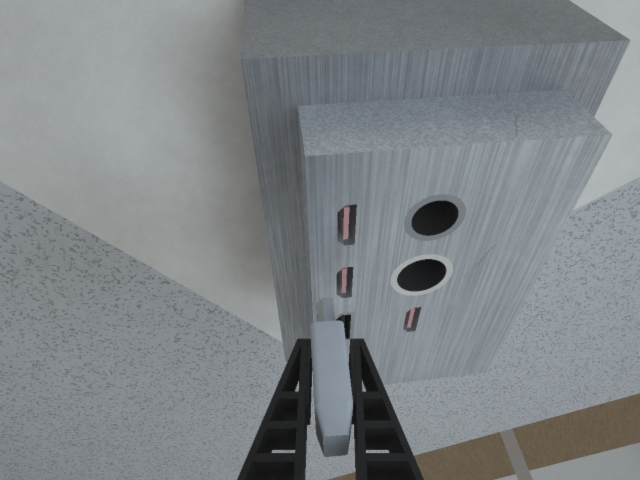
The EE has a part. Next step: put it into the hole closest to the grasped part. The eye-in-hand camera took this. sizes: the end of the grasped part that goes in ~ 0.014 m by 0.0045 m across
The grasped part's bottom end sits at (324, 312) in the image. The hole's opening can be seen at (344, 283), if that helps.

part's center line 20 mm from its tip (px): (330, 377)
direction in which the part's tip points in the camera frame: [-0.08, -0.70, 0.71]
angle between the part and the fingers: 5 degrees
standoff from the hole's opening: 7.5 mm
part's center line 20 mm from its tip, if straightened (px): (333, 377)
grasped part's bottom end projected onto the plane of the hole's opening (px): (321, 291)

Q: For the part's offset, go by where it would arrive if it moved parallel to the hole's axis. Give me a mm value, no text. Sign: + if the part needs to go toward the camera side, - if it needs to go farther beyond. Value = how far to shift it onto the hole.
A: 2.0

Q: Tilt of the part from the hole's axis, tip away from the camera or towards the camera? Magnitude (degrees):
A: away, 1 degree

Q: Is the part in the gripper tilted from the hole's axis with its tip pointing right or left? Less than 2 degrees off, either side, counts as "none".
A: right

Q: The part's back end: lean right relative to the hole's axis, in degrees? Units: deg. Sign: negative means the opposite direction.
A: -2
